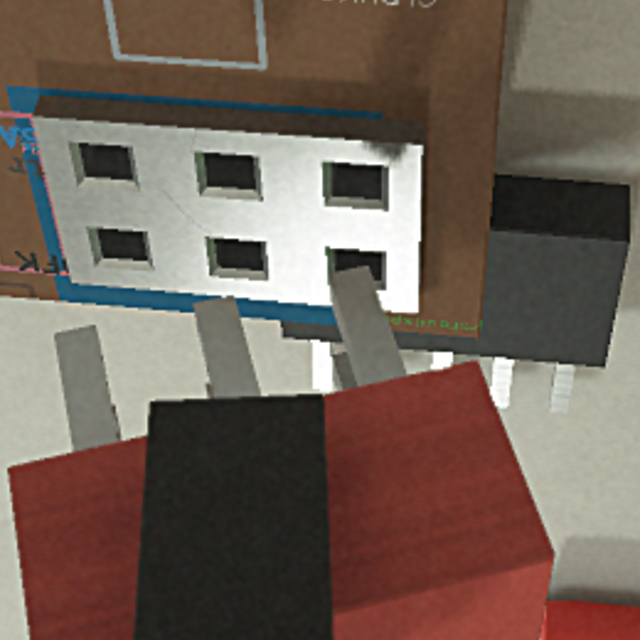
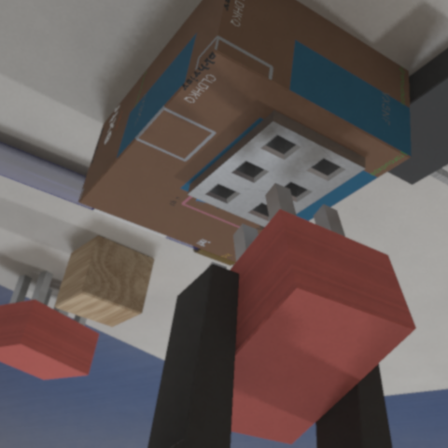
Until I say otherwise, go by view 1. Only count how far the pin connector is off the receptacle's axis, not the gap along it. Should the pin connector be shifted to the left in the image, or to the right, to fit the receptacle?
It should be shifted to the left.

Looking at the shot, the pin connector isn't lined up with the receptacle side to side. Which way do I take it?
Left

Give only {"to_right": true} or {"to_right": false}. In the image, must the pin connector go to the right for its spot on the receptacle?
{"to_right": false}

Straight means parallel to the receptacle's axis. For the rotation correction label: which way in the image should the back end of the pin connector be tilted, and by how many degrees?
Left, 22°
